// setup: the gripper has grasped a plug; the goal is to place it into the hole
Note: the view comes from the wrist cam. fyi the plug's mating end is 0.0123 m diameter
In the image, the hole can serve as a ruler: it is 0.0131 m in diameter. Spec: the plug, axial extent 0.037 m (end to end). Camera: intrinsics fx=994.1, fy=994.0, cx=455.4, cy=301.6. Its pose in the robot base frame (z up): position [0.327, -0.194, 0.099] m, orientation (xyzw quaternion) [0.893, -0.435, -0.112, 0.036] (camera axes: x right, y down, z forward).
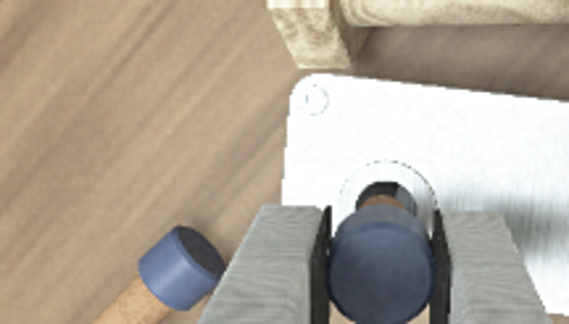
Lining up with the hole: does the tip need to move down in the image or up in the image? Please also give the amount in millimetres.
up, 0.5 mm
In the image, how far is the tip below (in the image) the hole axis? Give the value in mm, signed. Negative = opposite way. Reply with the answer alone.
0.5
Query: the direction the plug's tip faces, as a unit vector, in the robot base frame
[-0.02, 0.27, -0.96]
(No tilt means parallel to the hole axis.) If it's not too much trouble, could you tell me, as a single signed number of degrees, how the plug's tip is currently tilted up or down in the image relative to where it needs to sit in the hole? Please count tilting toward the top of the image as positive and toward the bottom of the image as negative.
+9°
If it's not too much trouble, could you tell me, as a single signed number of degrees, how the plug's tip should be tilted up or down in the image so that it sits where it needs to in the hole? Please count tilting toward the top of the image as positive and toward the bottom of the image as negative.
-9°
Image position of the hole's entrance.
[385, 212]
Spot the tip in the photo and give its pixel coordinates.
[382, 220]
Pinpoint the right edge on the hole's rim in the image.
[417, 213]
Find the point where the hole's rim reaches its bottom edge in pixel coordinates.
[386, 245]
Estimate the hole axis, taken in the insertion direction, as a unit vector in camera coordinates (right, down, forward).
[0.17, -0.16, 0.97]
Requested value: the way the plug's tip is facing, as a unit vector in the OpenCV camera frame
[-0.06, -0.31, 0.95]
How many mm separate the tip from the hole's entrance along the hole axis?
Unclear when looking along the axis: roughly 0 to 18 mm. A side view would settle it.
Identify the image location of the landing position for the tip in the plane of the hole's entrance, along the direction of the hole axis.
[397, 215]
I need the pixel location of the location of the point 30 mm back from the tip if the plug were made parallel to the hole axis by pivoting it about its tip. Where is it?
[336, 236]
